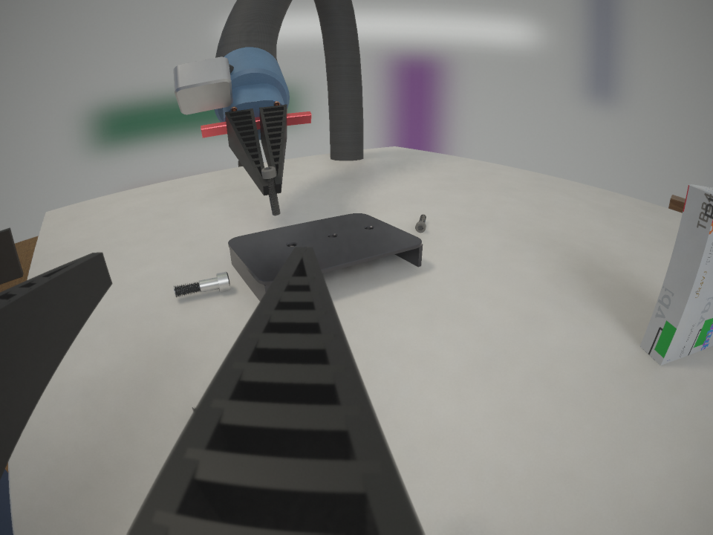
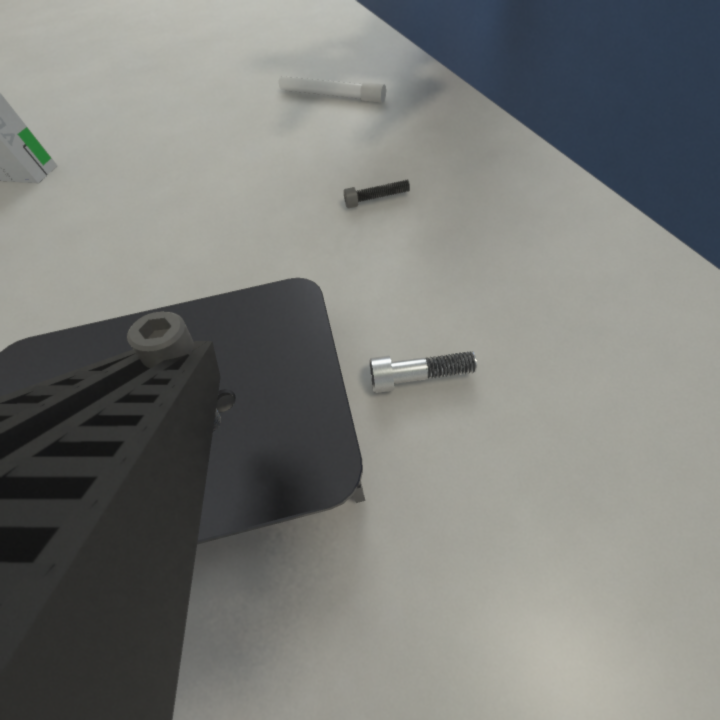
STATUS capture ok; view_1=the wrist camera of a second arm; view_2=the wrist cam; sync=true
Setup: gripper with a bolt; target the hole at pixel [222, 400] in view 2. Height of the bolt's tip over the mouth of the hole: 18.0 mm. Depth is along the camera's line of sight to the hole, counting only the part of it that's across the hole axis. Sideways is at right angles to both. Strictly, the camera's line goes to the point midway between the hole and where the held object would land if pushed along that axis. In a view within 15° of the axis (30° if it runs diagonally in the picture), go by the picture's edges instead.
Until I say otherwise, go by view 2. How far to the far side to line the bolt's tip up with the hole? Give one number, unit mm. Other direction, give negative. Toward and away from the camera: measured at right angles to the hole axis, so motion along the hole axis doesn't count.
15.2
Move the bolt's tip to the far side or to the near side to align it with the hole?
Far side
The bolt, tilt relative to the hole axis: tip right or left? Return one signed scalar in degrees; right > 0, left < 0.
-9
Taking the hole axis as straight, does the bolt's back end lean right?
Yes
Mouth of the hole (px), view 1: (291, 244)
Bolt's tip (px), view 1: (276, 214)
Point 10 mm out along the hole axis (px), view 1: (290, 230)
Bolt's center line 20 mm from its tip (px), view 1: (271, 187)
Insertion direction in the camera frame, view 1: [0.00, 0.91, 0.42]
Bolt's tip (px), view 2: (208, 422)
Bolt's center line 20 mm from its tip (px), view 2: (180, 373)
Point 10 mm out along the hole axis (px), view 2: (208, 385)
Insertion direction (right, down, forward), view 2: [0.08, 0.53, 0.84]
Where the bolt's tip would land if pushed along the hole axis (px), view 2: (235, 447)
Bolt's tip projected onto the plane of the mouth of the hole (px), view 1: (278, 238)
